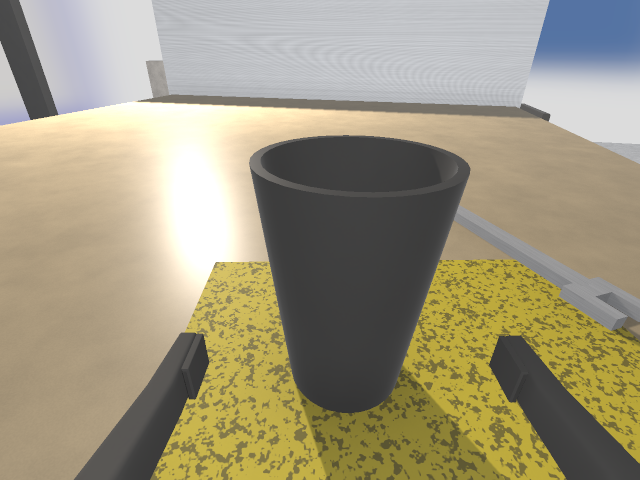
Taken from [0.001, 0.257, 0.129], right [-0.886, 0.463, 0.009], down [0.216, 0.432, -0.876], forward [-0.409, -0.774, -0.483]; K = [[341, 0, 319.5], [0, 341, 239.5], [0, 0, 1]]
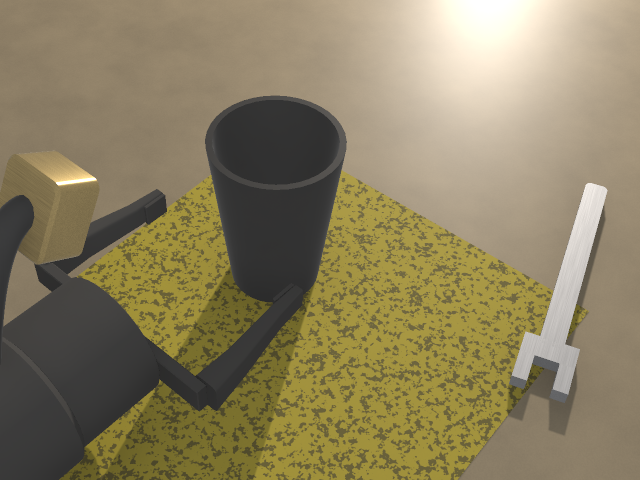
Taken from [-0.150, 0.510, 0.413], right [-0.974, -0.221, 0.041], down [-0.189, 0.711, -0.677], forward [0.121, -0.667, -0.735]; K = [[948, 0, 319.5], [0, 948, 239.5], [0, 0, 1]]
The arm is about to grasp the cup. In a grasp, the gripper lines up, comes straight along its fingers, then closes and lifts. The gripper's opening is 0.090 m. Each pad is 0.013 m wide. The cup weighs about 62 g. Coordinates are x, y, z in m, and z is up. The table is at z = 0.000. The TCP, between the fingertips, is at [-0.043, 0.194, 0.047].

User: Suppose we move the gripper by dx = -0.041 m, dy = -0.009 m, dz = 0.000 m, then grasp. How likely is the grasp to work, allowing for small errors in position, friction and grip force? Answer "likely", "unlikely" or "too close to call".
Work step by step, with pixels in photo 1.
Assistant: Open fingertips: [312, 294] and [547, 297]
Their height above the table: 0.047 m
Way in: a finger hits the cup at [309, 312].
Answer: unlikely

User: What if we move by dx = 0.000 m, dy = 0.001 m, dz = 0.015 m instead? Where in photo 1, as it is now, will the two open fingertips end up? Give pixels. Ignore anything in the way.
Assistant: [199, 313] and [509, 316]

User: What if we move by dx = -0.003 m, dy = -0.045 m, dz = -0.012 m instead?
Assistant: [196, 295] and [401, 297]

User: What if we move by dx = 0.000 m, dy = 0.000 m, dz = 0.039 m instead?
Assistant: [184, 239] and [531, 242]

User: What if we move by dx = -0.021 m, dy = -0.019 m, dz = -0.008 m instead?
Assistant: [255, 310] and [483, 312]
